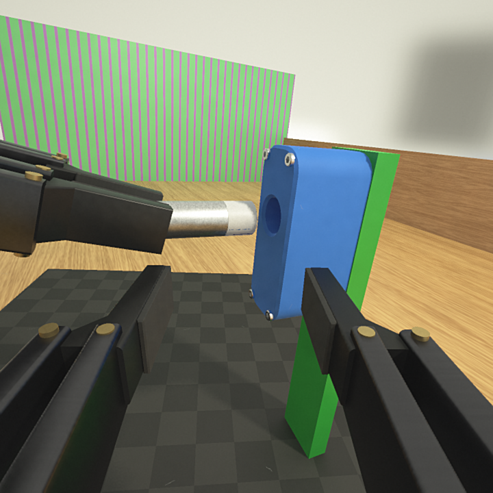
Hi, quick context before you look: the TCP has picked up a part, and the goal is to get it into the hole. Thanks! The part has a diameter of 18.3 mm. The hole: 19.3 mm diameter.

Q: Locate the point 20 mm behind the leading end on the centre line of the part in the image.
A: (215, 218)
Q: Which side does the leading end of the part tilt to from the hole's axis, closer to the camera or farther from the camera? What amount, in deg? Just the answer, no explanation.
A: 0.0°
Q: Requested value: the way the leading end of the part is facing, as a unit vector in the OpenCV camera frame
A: [0.92, -0.06, 0.38]
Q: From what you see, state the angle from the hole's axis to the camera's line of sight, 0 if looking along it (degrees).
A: 62.9
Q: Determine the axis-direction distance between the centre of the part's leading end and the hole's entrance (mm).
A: 8.7
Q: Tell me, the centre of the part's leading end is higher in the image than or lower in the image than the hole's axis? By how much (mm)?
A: 1.0 mm lower
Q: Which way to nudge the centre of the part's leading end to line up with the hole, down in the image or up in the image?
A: Up
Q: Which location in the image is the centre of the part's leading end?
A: (250, 217)
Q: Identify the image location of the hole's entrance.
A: (270, 215)
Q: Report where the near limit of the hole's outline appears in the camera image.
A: (279, 215)
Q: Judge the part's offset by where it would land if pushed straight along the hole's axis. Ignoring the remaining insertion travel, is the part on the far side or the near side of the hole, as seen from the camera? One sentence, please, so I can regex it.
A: It is on the far side.
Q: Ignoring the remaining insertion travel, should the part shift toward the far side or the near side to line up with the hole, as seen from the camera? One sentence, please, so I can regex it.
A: It should shift toward the near side.
